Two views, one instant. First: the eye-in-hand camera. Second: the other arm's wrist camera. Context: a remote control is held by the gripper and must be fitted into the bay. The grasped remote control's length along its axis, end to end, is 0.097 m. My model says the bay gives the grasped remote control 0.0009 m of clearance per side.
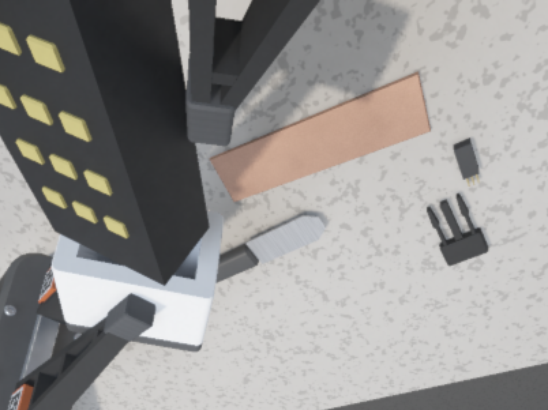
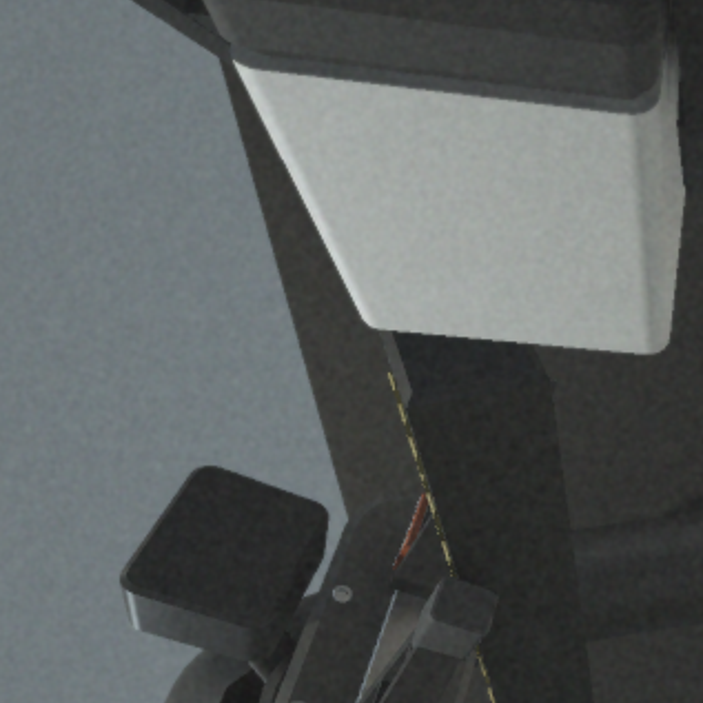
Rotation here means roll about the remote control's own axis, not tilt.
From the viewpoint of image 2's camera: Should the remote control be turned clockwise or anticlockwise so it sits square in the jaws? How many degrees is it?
clockwise, 29°
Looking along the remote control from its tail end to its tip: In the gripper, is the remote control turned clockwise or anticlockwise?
clockwise
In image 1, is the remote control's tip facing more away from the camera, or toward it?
away
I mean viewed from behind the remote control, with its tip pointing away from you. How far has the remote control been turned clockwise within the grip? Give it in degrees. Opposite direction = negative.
29
